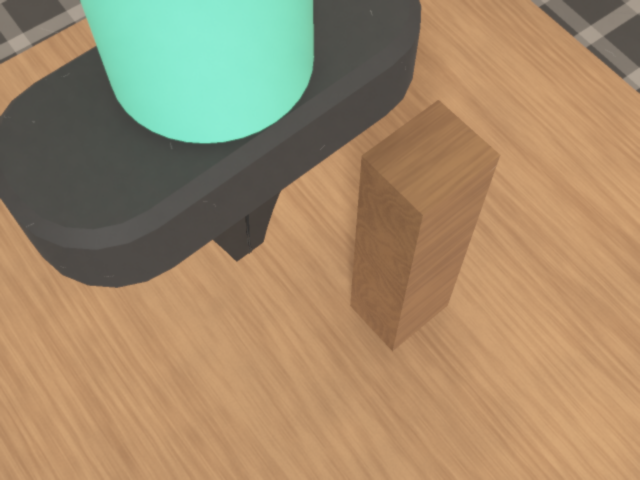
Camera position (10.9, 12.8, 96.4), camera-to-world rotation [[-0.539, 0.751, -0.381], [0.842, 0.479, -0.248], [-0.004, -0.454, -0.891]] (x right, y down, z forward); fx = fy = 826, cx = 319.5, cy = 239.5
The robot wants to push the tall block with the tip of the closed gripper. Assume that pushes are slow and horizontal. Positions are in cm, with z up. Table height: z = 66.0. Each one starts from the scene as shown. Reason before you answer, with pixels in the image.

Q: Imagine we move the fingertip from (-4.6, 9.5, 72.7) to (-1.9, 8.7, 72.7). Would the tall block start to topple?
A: Center of mass: (412, 243)
Path: (488, 170) to (427, 218)
The push is 6.7 cm up, and the edge of the base is 1.5 cm past the center of mass.
Tipping takes table friction over about 0.2, and most tables have more.
Answer: Yes.

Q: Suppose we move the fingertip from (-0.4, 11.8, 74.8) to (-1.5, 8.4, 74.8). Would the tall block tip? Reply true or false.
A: Center of mass: (412, 243)
Path: (504, 271) to (418, 189)
The push is 8.8 cm up, and the edge of the base is 1.2 cm past the center of mass.
Tipping takes table friction over about 0.1, and most tables have more.
Answer: true
